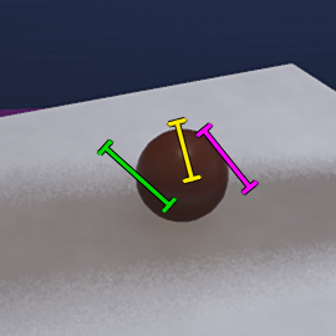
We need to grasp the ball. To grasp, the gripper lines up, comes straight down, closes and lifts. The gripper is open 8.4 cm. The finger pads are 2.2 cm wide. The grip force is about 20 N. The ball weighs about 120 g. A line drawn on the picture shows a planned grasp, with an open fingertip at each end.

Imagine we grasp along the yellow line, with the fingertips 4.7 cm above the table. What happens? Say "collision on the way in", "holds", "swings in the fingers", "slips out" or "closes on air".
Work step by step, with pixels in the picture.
Open fingertips: (177, 122) and (191, 178)
Way in: a finger hits the ball at (193, 158).
Answer: collision on the way in
